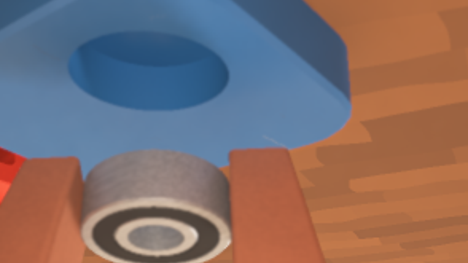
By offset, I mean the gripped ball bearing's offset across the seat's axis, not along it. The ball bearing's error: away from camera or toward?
Away from the camera.
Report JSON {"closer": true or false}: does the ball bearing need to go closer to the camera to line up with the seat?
{"closer": true}
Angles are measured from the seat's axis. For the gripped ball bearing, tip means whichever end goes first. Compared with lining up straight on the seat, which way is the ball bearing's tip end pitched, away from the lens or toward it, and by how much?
Away from the lens, 11.8°
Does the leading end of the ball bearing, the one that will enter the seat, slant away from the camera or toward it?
away
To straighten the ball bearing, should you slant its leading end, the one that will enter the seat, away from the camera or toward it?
toward
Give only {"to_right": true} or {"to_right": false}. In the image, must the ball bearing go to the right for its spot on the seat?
{"to_right": false}
